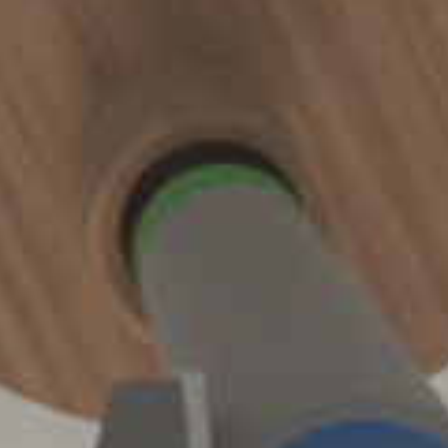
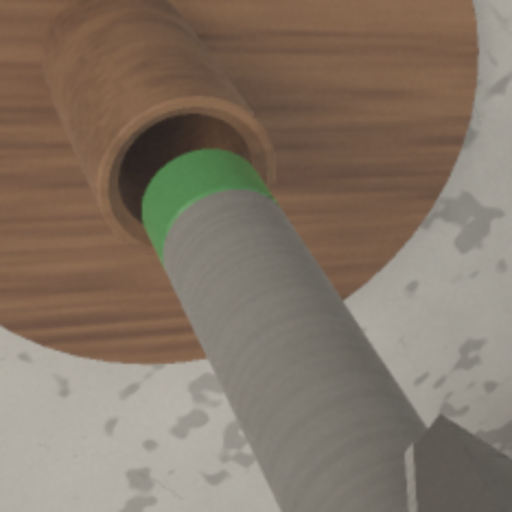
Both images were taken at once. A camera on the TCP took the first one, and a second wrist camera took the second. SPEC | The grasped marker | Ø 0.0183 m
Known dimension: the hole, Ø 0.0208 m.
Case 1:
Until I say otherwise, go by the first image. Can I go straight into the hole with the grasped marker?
Yes. It's lined up and straight, so push it straight in.

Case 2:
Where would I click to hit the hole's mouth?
(214, 237)

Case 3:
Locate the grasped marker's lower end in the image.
(220, 248)

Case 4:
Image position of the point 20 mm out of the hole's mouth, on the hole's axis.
(234, 278)

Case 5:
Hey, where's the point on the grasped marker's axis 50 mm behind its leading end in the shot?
(283, 378)

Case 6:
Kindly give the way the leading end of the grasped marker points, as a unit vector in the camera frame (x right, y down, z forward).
[0.03, -0.20, 0.98]

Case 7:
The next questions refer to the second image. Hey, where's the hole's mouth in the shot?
(189, 181)

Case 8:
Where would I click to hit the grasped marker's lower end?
(201, 201)

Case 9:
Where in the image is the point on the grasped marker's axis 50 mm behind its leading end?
(322, 412)

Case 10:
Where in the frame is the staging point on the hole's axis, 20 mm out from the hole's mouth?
(229, 249)

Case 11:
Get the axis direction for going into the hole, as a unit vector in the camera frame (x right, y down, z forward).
[-0.41, -0.54, 0.74]

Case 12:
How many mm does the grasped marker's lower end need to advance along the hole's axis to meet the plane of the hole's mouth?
6.2 mm

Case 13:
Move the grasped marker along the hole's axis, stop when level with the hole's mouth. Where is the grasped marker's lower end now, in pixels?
(190, 181)

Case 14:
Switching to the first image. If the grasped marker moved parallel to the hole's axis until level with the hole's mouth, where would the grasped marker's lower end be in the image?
(214, 236)
